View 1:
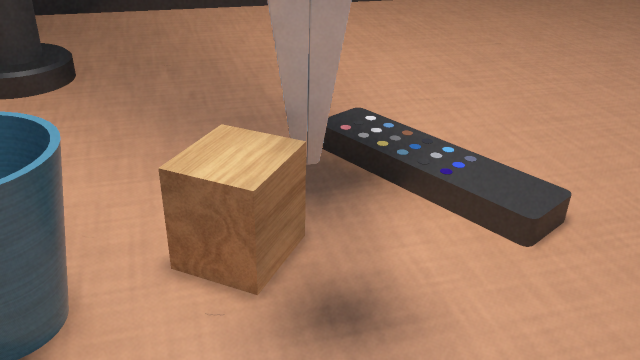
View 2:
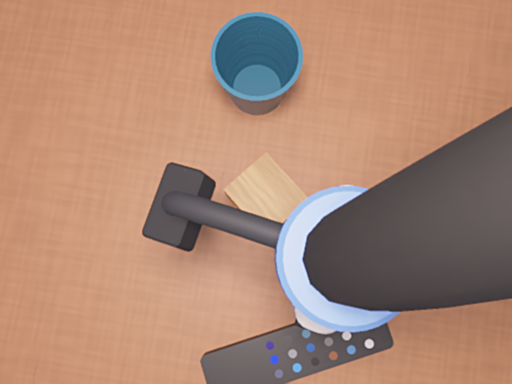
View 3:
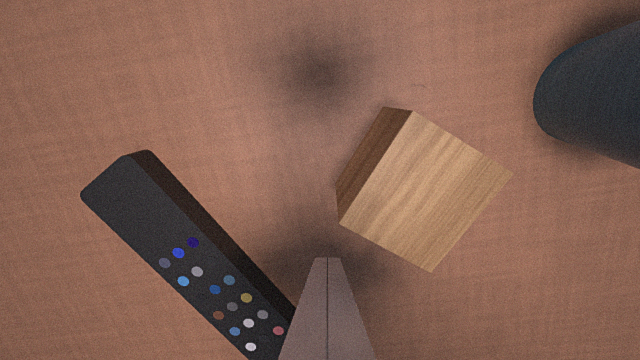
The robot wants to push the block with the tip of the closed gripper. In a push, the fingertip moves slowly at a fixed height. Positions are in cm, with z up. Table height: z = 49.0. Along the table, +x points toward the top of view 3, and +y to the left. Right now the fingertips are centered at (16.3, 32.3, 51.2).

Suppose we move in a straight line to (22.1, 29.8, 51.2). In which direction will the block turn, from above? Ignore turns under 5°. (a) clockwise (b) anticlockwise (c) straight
a

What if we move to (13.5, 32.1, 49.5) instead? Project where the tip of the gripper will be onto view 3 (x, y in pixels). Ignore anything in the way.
(329, 282)

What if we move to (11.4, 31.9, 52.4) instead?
(332, 346)
